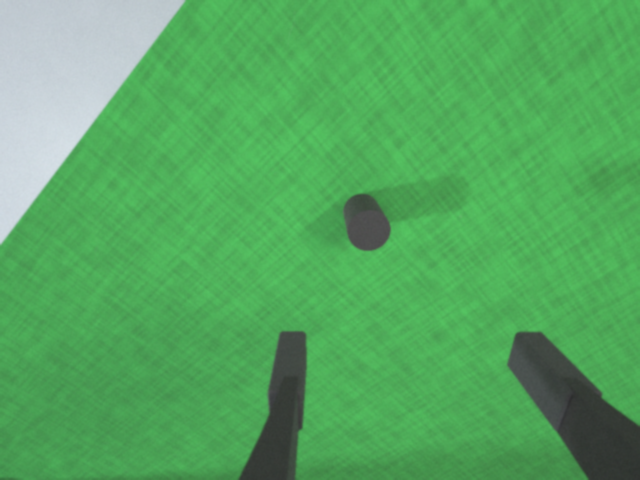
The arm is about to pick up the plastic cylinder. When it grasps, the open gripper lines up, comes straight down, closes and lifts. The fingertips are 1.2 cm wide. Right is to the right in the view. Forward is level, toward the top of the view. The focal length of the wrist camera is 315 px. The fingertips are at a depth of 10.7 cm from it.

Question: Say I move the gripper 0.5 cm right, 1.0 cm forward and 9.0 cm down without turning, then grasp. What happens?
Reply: It's held firmly, and lifts cleanly.
